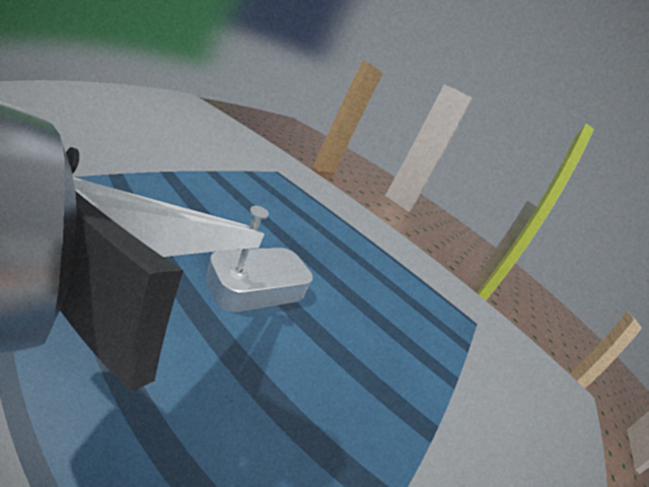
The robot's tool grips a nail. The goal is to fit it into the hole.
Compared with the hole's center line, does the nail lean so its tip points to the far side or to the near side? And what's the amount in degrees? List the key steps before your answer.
Tip at [238, 271]
30 mm back along its center line: [251, 233]
If it were straight, that would be at [252, 230]
The difference has a component of 2.6 px to the near side
At about 0.93 px/mm, that's 2.6 / 0.93 = 2.8 mm
Its top leans asin(2.8 / 30) = 5° that way, so its tip points to the far side
Final answer: Far side, 5°
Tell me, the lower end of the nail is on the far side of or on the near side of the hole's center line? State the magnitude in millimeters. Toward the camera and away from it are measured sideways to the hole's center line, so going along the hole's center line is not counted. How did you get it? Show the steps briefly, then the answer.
Tip at [238, 271], hole at [239, 269]
Gap along the axis ≈ 0.2 mm
Pushed straight in, it lands at [238, 272]
Its miss has a component of 3.1 px to the near side
Scale that way ≈ 1.02 px/mm
Offset = 3.1 / 1.02 = 3.0 mm
Final answer: Near side, 3.0 mm
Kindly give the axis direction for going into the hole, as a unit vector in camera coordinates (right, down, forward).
[-0.40, 0.80, 0.45]
